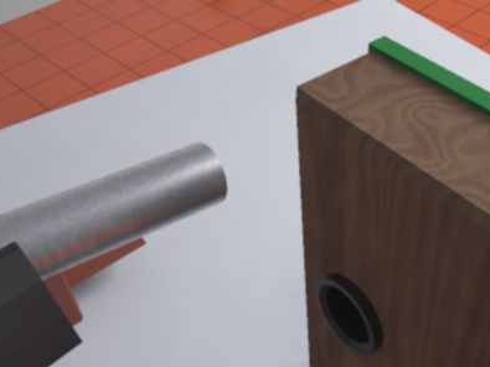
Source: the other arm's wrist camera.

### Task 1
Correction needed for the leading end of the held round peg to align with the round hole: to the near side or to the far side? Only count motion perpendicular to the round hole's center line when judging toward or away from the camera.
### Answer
Near side
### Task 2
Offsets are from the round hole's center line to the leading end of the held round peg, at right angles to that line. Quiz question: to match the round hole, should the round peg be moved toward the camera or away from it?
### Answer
Toward it
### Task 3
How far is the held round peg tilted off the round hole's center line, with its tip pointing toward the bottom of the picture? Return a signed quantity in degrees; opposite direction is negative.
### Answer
3
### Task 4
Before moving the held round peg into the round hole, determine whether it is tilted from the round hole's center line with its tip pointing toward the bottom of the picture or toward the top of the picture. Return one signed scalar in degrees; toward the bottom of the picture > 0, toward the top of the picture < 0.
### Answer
3
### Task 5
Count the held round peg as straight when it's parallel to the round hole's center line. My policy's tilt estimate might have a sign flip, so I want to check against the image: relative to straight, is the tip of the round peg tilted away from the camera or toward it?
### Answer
The tip is tilted away from the camera.
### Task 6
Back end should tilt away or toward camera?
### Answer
away
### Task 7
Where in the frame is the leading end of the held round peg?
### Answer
[208, 172]
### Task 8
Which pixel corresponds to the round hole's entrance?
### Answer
[343, 318]
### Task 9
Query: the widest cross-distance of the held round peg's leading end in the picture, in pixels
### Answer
65 px
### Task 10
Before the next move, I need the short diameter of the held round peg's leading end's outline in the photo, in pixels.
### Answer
29 px
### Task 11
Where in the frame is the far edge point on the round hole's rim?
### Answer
[329, 321]
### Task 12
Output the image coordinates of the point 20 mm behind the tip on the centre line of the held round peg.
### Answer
[129, 204]
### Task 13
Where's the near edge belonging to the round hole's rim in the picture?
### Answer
[358, 315]
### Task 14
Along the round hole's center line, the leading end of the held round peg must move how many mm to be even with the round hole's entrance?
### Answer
6.0 mm
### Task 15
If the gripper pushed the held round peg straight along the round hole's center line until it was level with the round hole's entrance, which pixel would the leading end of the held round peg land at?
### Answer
[230, 162]
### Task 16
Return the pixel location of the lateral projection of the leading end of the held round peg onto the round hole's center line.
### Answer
[322, 332]
